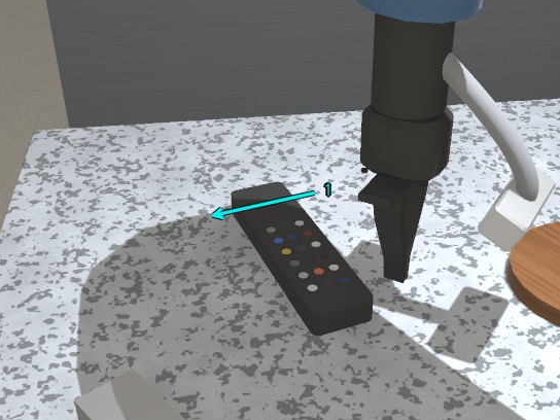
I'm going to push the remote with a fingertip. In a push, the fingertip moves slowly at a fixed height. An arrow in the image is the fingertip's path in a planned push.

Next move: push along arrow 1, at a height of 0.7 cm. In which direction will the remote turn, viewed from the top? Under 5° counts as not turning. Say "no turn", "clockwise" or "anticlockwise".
anticlockwise
